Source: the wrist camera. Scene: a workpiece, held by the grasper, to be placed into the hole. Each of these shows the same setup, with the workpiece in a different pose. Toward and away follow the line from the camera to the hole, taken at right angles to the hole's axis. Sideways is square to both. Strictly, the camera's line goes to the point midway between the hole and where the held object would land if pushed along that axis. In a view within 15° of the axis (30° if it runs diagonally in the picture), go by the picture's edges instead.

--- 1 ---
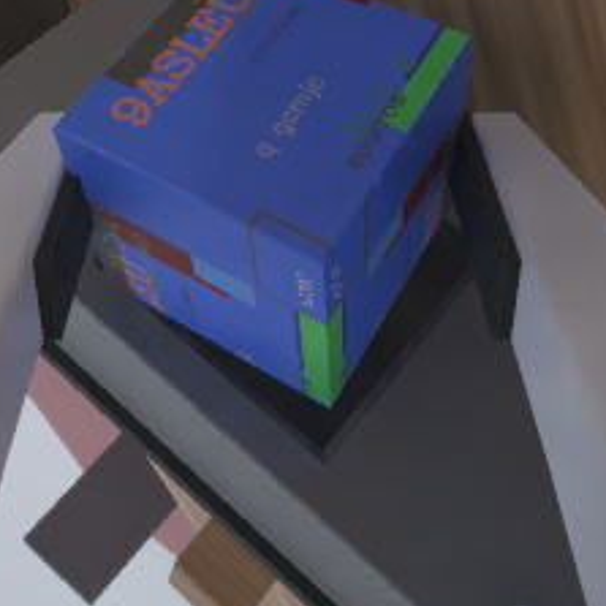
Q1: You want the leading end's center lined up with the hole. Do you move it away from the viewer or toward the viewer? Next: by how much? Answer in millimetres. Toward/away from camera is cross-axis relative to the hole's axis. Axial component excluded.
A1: away, 1.3 mm
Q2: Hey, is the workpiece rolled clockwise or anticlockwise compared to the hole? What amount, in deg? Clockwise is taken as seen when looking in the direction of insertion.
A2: anticlockwise, 8.0 deg
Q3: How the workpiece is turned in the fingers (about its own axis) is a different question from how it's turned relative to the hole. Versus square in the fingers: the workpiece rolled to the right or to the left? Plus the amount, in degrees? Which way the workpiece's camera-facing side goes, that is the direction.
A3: left, 31.9 deg
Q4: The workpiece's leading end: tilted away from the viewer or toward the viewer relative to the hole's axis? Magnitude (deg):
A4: toward, 2.6 deg
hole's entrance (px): (301, 250)
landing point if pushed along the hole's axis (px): (282, 256)

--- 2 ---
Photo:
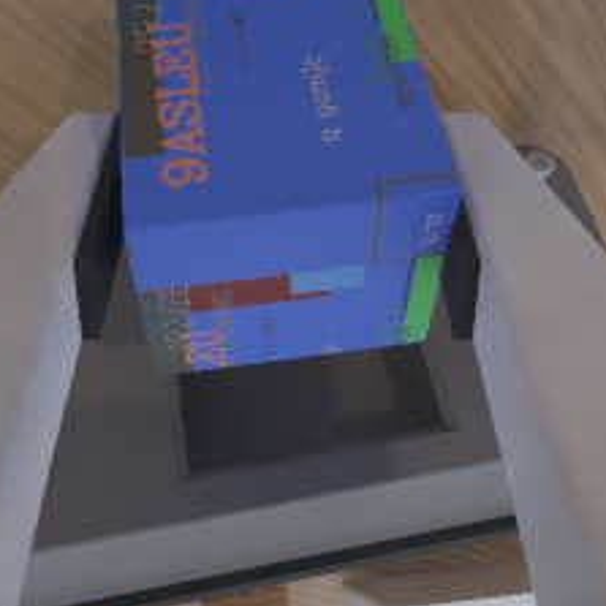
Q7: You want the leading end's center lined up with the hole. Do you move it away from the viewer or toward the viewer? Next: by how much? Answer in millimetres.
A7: away, 0.4 mm
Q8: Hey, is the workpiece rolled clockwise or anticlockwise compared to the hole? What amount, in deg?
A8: clockwise, 2.9 deg
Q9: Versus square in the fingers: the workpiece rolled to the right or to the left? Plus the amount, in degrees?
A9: right, 7.7 deg
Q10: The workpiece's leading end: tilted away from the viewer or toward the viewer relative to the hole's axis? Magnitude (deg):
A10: 0.0 deg
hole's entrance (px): (293, 324)
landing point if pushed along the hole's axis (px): (274, 327)

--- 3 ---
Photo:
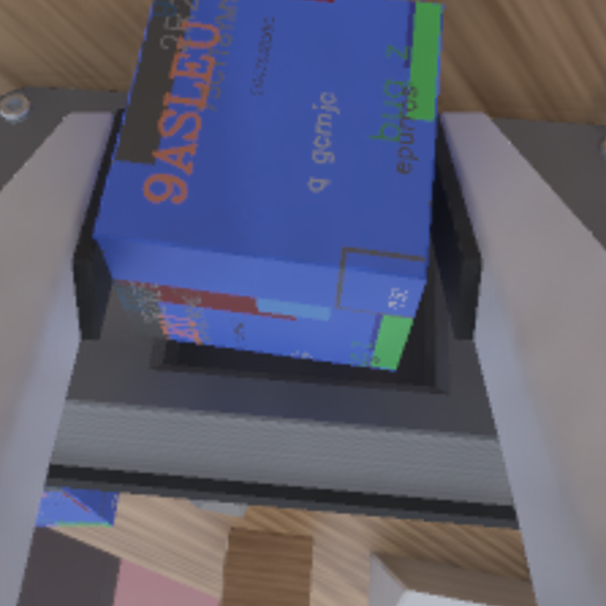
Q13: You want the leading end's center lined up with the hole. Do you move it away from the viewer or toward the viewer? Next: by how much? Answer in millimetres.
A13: away, 3.4 mm
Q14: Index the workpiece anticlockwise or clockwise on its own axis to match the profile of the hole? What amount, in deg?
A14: anticlockwise, 3.1 deg
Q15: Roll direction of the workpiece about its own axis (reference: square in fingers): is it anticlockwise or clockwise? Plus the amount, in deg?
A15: clockwise, 8.1 deg
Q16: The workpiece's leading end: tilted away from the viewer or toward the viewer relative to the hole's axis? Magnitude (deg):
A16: away, 7.3 deg
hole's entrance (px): (308, 248)
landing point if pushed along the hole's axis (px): (282, 268)

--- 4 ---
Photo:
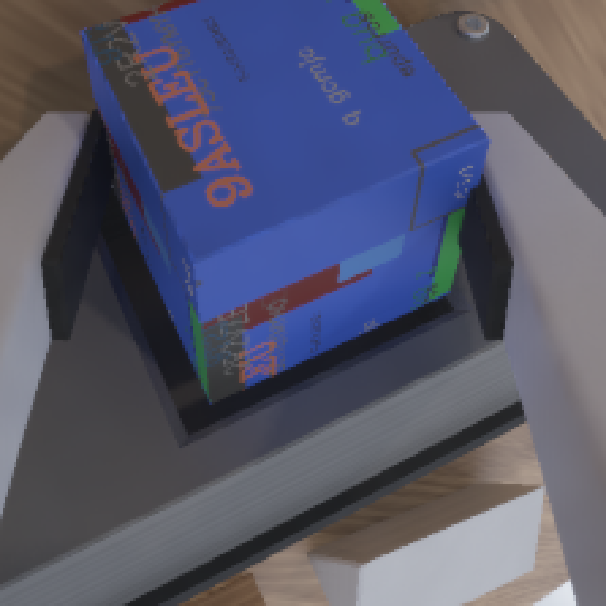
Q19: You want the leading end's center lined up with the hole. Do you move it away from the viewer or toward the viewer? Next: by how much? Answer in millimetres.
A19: toward, 0.4 mm
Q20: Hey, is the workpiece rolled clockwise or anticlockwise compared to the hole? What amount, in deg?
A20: 0.0 deg
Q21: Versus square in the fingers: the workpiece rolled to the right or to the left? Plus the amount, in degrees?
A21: right, 25.9 deg
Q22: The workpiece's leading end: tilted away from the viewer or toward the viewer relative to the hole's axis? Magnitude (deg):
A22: 0.0 deg
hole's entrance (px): (262, 245)
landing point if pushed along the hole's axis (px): (275, 243)

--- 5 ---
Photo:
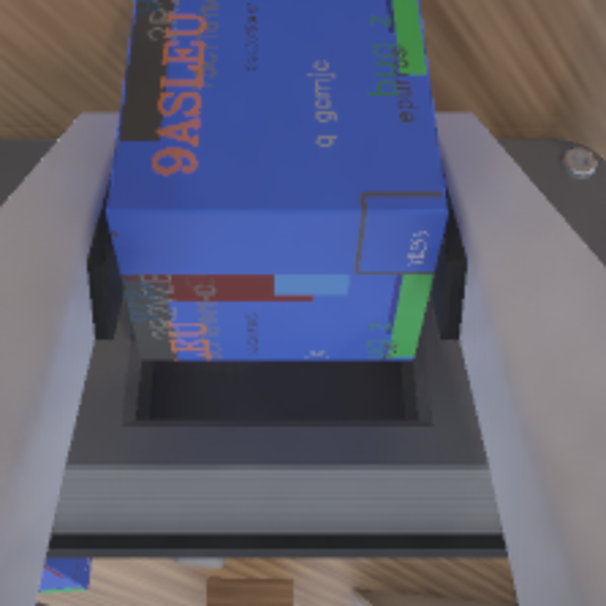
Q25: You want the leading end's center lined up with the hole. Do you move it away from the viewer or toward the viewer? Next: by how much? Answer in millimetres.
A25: 0.0 mm
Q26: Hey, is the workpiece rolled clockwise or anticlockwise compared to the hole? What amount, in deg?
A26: 0.0 deg
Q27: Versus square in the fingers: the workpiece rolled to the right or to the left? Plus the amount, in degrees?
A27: 0.0 deg
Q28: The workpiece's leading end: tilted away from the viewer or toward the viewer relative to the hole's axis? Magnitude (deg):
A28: 0.0 deg
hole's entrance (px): (277, 286)
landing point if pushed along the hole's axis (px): (277, 286)

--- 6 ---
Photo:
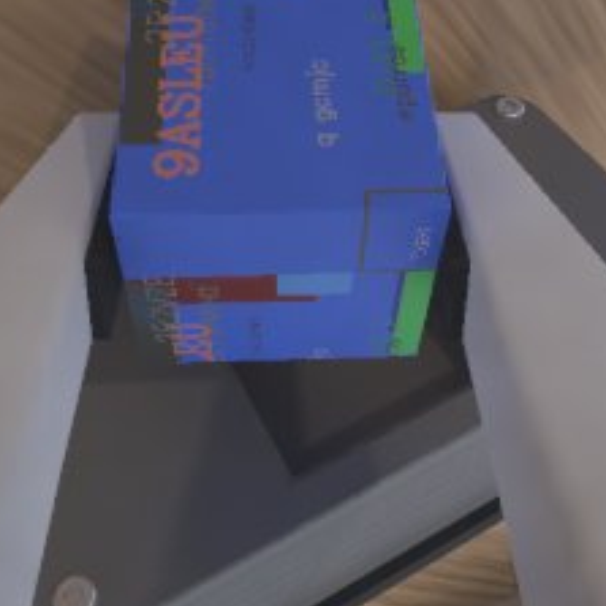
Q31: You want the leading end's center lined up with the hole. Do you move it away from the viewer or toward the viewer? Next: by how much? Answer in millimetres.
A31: away, 3.6 mm
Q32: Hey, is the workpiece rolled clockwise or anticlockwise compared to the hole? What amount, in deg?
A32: clockwise, 26.2 deg
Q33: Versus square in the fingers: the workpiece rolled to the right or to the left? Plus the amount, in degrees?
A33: right, 1.6 deg
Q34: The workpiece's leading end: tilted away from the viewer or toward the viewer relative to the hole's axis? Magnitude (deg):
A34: away, 6.8 deg
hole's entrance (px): (342, 308)
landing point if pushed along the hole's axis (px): (283, 331)

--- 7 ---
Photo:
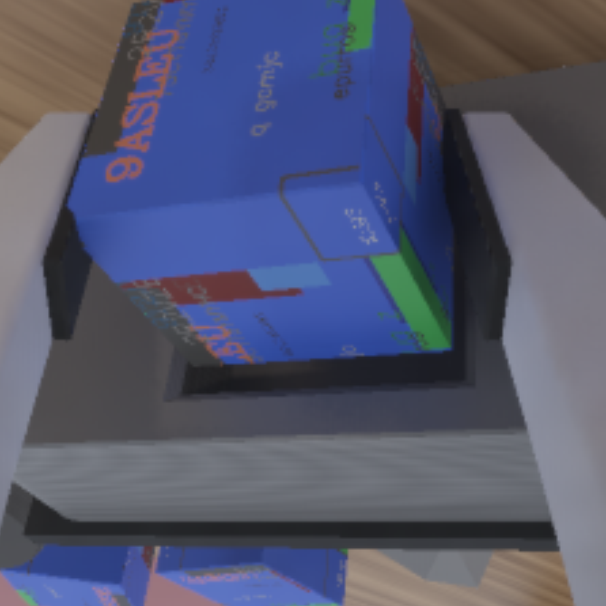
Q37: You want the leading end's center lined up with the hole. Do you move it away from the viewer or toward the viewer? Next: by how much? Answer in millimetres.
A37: away, 0.7 mm
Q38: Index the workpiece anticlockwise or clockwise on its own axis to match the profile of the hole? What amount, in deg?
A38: 0.0 deg
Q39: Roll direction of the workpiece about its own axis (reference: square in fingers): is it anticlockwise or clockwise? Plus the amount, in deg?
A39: clockwise, 7.8 deg
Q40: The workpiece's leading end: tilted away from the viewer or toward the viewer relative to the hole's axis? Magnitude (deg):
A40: away, 0.1 deg
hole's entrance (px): (325, 250)
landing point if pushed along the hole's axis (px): (334, 250)

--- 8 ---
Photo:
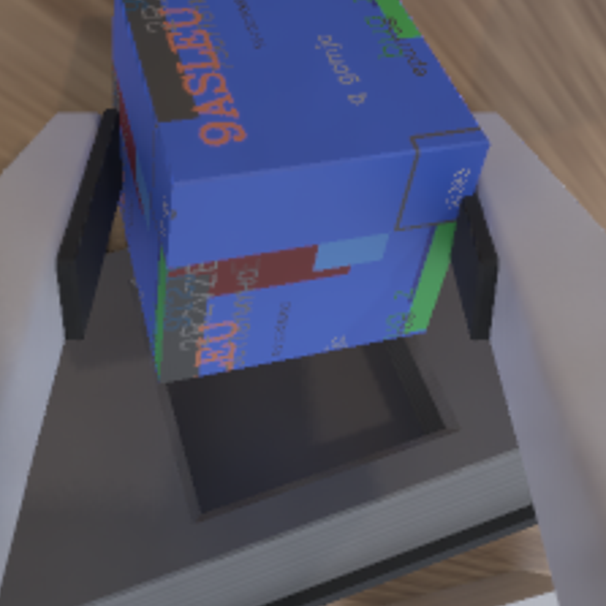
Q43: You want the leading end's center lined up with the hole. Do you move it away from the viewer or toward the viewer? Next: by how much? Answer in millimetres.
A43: away, 1.0 mm
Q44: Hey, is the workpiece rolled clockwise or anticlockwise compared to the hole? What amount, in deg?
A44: clockwise, 2.3 deg
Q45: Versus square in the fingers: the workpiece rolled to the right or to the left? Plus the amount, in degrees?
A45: right, 16.6 deg
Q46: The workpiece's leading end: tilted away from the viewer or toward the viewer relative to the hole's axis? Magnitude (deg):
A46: toward, 6.4 deg
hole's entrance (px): (284, 350)
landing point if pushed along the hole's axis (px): (265, 357)
